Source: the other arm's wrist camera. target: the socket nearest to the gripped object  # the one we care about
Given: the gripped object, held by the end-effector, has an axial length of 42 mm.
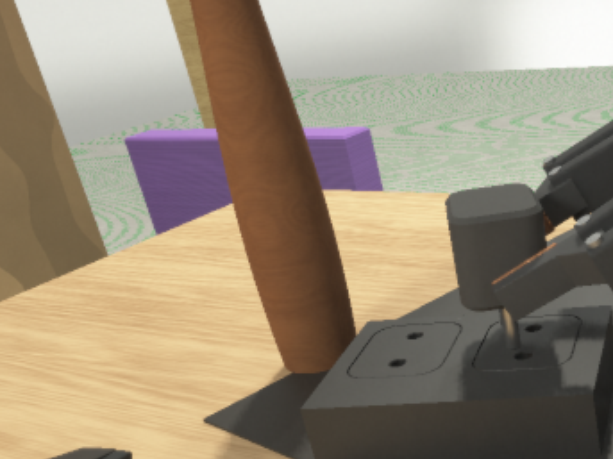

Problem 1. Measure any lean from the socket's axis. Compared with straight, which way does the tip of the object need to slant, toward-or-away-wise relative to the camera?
Away from the camera

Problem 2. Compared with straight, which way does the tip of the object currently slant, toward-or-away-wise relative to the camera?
Toward the camera

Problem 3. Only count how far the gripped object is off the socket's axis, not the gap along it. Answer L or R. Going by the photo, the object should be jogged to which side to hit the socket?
R

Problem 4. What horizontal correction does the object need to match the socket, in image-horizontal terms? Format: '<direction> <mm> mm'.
right 5 mm

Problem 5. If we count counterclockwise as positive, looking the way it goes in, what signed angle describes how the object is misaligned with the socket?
16.4°

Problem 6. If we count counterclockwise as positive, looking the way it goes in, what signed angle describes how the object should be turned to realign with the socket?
-16.4°
